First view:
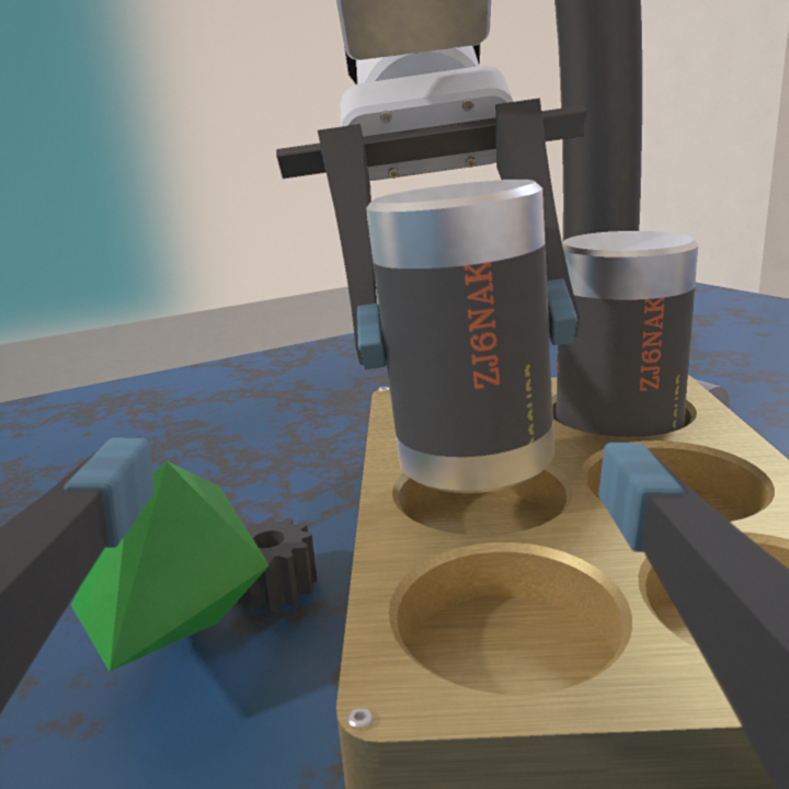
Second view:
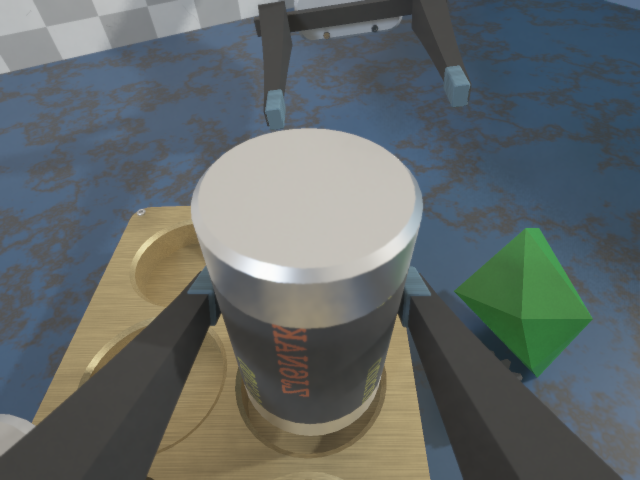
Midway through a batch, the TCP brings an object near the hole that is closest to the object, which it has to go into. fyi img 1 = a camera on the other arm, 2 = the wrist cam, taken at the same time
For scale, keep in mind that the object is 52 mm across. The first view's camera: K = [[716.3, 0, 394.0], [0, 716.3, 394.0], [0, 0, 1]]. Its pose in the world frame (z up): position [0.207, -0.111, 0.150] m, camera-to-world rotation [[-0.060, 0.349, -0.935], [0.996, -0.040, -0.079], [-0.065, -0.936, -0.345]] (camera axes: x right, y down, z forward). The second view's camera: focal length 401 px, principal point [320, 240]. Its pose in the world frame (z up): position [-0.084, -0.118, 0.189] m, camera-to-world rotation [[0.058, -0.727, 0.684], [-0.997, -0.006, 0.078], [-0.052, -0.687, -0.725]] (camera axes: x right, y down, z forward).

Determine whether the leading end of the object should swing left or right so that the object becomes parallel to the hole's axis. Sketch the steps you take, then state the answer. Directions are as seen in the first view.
Leading end at [476, 458]
50 mm back along its center line: [463, 315]
If it were straight, that would be at [472, 314]
The difference has a component of 8.6 px left
At about 3.2 px/mm, that's 8.6 / 3.2 = 2.7 mm
Its upper end leans asin(2.7 / 50) = 3° that way, so its leading end points right
Answer: left
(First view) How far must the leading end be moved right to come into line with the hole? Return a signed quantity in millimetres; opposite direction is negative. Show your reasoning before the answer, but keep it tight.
Leading end at [476, 458], hole at [481, 487]
Gap along the axis ≈ 10.7 mm
Pushed straight in, it lands at [477, 486]
Its miss has a component of 4.2 px left
Scale that way ≈ 2.93 px/mm
Offset = 4.2 / 2.93 = 1.4 mm
Answer: +1.4
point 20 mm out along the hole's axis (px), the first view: [479, 434]
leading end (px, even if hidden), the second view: [312, 365]
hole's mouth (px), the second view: [310, 375]
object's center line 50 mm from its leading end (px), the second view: [310, 287]
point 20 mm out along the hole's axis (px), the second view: [306, 351]
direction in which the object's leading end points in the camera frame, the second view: [0.00, 0.69, 0.73]
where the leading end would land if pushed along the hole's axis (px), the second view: [313, 377]
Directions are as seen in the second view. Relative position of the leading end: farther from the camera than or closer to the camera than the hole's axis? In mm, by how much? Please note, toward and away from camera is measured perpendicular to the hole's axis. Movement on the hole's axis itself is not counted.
closer, 1.2 mm
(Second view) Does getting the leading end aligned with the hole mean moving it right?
no
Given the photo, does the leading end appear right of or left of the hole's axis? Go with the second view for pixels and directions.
right
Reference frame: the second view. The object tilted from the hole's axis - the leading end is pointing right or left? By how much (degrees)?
left, 3°
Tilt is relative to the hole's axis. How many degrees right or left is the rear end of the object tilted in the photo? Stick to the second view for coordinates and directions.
3° right.
